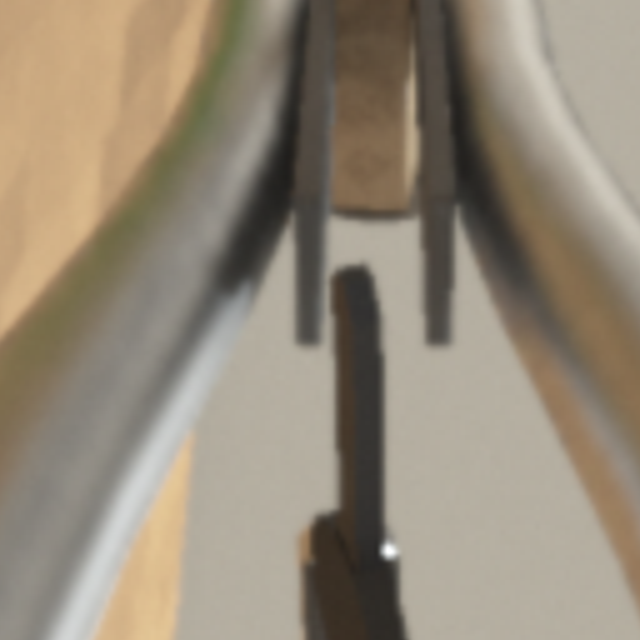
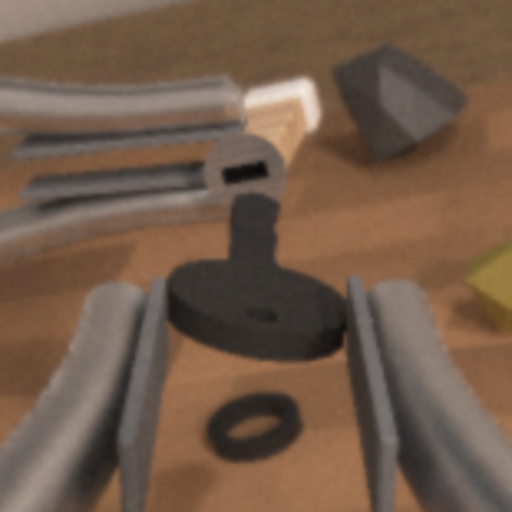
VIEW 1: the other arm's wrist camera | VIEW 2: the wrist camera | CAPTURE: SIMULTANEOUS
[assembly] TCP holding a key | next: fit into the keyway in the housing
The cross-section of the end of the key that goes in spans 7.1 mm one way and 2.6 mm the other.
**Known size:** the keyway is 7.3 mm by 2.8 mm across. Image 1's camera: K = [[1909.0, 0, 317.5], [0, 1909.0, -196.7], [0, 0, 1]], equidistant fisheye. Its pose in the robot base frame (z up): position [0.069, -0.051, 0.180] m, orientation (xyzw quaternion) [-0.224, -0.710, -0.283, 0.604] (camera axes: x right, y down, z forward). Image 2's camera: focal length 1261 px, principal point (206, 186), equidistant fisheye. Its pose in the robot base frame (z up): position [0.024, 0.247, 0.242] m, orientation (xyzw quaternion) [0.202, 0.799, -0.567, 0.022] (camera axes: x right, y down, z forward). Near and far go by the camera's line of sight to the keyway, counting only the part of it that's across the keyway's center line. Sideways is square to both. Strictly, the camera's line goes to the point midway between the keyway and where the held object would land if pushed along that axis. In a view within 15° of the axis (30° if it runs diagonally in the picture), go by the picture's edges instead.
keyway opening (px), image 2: (245, 172)
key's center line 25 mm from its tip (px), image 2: (256, 258)
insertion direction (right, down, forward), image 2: [0.20, -0.31, 0.93]
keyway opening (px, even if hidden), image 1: (377, 185)
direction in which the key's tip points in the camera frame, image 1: [-0.02, -0.92, -0.39]

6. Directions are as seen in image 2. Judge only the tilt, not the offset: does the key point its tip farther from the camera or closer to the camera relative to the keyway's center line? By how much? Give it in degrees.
6° farther

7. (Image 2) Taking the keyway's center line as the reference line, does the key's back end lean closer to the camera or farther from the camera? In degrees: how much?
6° closer

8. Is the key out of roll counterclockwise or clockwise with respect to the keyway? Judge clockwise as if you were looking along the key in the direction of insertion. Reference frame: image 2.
clockwise

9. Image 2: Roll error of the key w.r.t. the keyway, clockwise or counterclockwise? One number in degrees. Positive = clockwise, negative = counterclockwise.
25
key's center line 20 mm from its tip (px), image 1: (357, 450)
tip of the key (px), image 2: (256, 201)
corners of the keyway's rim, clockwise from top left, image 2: (220, 168), (265, 159), (269, 177), (224, 185)

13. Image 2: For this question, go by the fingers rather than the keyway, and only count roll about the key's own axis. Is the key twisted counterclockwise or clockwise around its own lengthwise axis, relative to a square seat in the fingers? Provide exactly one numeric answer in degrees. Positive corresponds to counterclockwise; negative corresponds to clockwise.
-11

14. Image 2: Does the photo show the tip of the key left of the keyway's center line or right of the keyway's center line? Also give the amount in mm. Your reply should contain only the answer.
3.6 mm right

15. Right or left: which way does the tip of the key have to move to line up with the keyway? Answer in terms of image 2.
left
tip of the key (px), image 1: (354, 272)
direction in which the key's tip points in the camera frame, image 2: [0.04, -0.28, 0.96]
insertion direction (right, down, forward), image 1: [0.00, -0.97, -0.23]
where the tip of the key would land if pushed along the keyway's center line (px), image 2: (266, 182)
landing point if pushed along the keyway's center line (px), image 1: (355, 169)
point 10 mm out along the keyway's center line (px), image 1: (376, 297)

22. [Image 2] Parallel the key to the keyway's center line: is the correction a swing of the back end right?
no

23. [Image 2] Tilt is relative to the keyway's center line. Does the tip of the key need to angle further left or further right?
Further right
